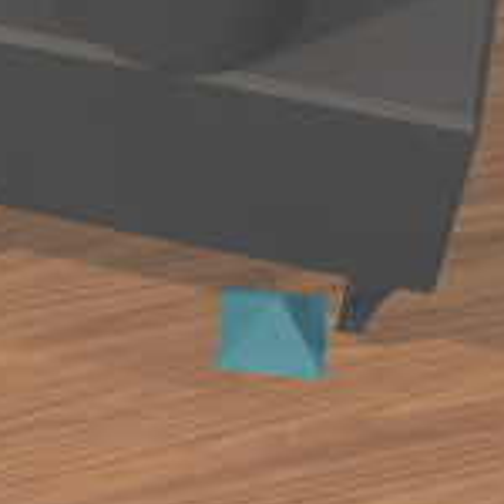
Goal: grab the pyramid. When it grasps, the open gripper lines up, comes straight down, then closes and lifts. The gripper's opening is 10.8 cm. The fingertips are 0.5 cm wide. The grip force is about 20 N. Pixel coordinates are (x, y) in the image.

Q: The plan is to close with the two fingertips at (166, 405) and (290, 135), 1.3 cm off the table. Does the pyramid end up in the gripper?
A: No
